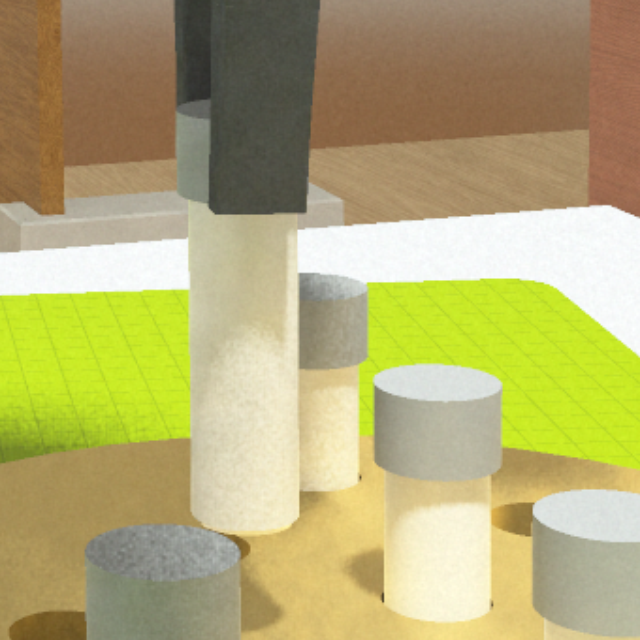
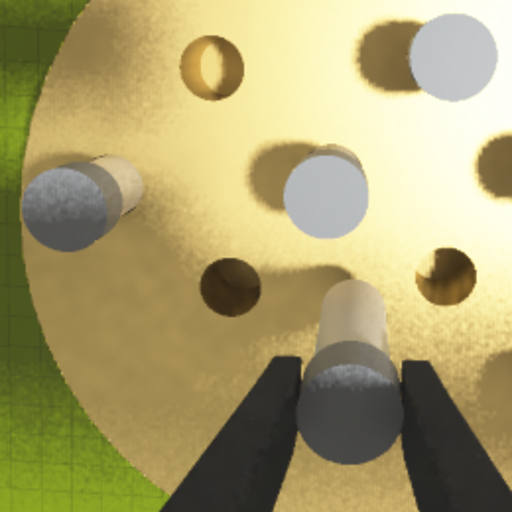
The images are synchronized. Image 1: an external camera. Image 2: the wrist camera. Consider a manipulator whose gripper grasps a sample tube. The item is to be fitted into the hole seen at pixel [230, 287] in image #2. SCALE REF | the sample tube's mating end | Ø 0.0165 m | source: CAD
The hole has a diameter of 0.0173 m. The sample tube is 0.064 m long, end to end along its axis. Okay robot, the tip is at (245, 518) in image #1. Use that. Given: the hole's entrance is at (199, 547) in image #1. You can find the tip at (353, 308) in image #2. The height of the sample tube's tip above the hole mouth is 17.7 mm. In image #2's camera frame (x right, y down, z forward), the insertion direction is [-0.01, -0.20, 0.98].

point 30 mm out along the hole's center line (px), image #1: (197, 376)
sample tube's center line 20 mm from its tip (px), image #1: (244, 392)
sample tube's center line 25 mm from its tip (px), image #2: (352, 341)
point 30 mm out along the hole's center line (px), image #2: (211, 321)
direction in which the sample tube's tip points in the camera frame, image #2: [-0.01, -0.20, 0.98]
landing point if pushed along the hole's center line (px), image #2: (354, 289)
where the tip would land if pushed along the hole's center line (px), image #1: (246, 628)
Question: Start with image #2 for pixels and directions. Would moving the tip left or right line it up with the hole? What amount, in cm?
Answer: 3.34 cm left
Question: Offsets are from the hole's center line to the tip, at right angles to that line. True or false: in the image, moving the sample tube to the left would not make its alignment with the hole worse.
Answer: True
